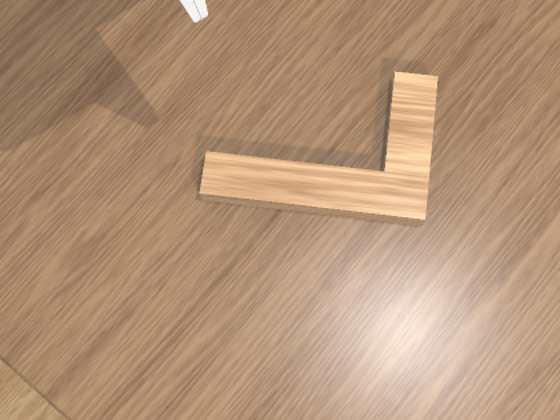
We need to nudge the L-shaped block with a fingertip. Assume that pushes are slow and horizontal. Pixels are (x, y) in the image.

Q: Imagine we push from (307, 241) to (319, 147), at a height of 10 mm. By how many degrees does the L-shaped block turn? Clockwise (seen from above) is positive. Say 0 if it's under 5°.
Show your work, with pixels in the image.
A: In the image, it goes mostly up.
The center of mass is at (345, 168).
The push's line passes left of the center of mass.
Pushing up, left of the center of mass, turns it clockwise.
Answer: 29
